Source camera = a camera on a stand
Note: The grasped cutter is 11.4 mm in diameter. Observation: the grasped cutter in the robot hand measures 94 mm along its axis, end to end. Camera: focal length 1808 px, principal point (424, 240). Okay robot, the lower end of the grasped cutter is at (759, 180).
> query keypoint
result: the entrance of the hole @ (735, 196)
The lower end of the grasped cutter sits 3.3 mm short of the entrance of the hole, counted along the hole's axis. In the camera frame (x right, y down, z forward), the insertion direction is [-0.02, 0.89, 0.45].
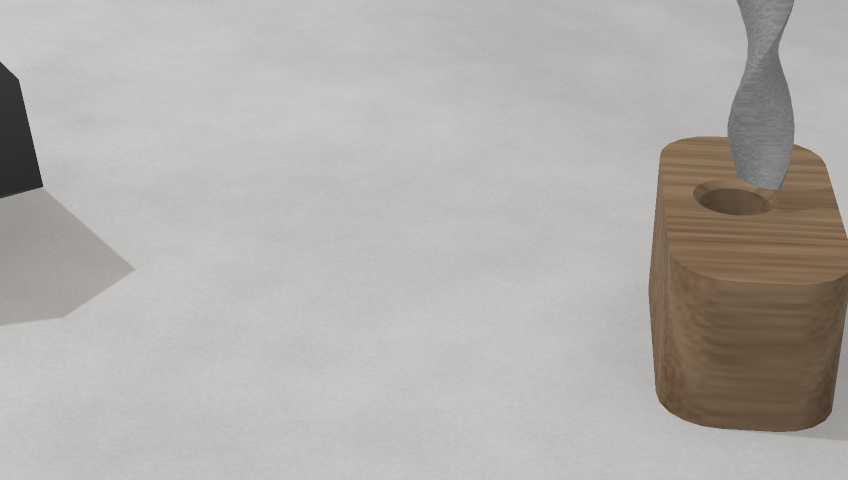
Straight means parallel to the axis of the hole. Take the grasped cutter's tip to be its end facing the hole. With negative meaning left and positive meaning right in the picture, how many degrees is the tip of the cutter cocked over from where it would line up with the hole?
5°
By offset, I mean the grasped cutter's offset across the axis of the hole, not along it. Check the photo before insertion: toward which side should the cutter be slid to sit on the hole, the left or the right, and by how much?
The left, 4 mm
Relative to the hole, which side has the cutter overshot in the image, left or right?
Right
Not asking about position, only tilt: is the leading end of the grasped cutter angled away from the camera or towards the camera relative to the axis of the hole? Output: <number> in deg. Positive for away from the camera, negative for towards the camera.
-7
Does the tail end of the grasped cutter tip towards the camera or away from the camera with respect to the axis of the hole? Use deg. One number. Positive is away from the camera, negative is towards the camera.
7
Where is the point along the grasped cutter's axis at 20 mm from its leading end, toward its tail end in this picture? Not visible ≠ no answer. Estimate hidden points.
(762, 67)
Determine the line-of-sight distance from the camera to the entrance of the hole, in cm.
31.9 cm
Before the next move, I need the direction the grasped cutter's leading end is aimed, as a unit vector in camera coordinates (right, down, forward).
[0.04, 0.94, 0.34]
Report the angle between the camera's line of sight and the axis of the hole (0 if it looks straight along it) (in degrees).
65
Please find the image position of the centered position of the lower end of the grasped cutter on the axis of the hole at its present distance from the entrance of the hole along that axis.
(737, 179)
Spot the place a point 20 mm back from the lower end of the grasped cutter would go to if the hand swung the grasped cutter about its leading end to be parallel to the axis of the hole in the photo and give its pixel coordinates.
(771, 72)
